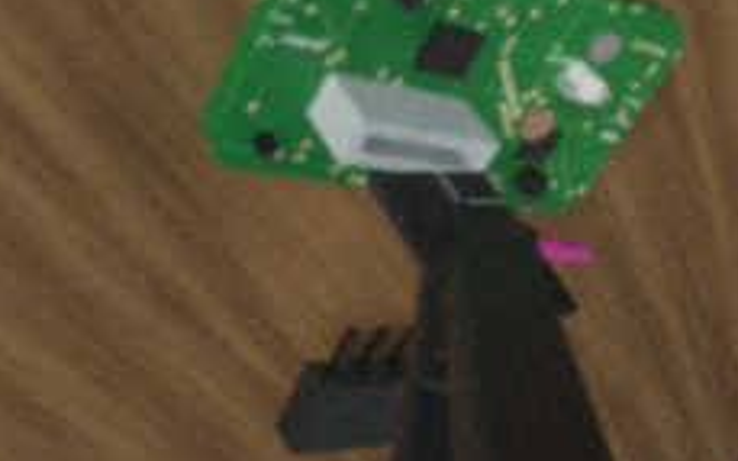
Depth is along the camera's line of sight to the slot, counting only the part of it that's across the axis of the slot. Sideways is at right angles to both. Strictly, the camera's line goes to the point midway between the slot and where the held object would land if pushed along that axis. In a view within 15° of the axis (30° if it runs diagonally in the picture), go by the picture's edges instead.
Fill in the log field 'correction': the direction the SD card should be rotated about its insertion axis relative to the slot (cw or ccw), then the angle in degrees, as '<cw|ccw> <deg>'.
cw 6
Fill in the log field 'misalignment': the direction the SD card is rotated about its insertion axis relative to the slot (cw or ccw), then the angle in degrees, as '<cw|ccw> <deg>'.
ccw 6
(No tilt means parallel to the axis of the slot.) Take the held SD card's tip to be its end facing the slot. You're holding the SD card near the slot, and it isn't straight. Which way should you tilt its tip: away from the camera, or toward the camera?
away
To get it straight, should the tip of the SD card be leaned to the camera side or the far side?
Lean it 5° to the far side.
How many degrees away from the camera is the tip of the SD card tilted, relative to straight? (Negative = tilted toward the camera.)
-5°
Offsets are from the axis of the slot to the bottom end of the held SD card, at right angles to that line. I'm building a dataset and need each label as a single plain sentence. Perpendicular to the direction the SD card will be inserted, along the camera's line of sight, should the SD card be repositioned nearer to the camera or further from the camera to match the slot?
It should be repositioned further from the camera.
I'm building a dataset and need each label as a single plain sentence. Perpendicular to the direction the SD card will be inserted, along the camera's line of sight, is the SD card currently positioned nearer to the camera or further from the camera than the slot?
It is positioned nearer to the camera.
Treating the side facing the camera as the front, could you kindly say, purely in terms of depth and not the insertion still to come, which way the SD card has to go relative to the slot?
Toward the back
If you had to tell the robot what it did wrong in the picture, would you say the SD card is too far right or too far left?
I'd say it's too far left.
